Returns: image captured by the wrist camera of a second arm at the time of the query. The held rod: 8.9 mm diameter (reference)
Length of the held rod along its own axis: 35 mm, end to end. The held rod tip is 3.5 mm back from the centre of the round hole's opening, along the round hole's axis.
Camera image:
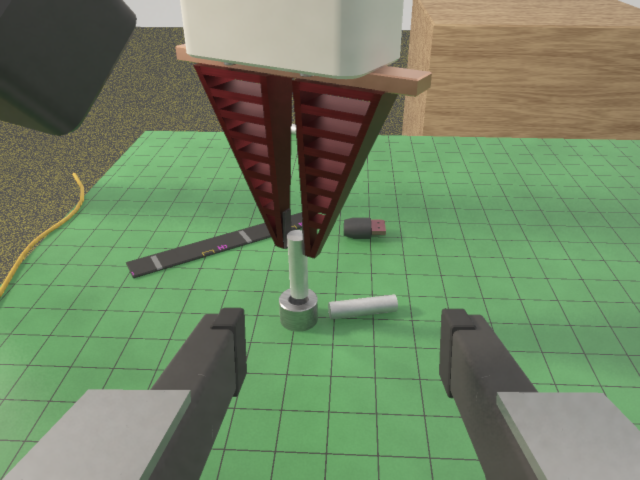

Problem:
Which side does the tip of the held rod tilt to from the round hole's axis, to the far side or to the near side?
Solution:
Far side
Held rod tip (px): (299, 293)
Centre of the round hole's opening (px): (298, 298)
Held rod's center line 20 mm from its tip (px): (298, 260)
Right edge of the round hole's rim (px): (308, 297)
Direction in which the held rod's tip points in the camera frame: [0.00, 0.82, 0.57]
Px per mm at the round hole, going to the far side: 1.3
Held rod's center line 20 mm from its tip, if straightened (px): (298, 259)
